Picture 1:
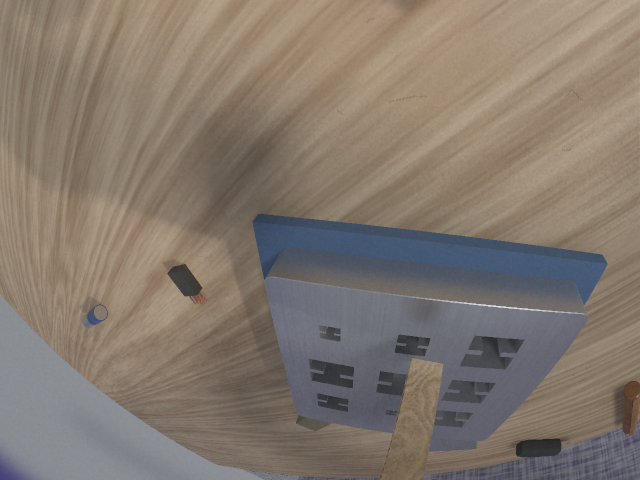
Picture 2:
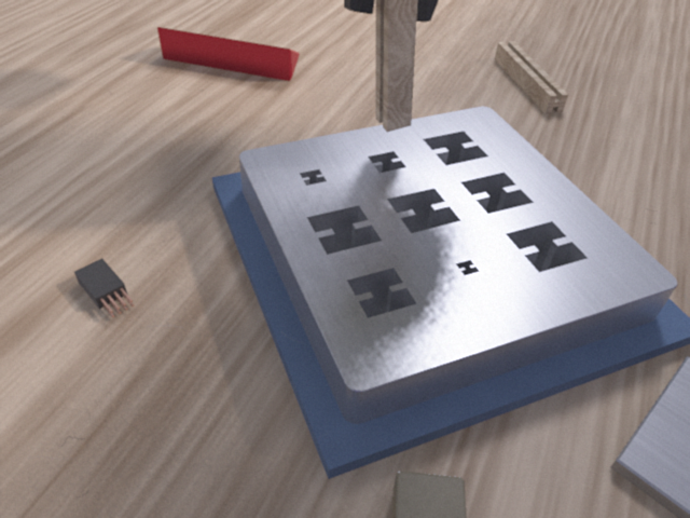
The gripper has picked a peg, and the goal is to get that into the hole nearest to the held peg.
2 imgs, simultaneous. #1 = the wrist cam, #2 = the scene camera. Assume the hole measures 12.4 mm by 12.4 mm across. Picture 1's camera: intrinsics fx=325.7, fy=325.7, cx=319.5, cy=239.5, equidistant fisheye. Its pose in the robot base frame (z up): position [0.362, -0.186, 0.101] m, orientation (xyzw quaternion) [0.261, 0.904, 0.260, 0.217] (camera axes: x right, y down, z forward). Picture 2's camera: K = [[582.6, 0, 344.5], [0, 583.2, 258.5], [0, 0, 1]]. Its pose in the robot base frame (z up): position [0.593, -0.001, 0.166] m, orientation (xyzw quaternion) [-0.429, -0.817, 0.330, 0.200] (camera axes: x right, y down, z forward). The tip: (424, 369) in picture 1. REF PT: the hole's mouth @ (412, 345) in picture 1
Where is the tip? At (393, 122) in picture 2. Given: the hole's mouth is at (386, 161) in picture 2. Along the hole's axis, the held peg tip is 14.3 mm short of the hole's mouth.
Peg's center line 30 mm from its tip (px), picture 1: (407, 449)
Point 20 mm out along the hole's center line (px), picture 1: (407, 390)
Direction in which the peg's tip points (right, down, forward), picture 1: [0.34, -0.57, 0.75]
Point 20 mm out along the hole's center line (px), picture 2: (391, 119)
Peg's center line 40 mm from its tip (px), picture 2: (395, 26)
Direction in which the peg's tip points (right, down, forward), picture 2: [0.04, 0.69, 0.72]
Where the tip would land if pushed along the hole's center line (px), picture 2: (389, 151)
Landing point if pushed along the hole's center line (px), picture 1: (426, 337)
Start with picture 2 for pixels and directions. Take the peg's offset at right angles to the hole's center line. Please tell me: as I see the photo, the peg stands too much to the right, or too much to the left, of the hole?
Too much to the right
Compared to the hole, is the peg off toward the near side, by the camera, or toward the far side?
Toward the far side, 8 mm.
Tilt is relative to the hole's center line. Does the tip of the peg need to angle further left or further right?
Further left
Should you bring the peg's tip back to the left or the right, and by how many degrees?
The left, 4°
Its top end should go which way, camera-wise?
Away from the camera.
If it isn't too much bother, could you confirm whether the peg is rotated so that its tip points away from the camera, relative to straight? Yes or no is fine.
Yes
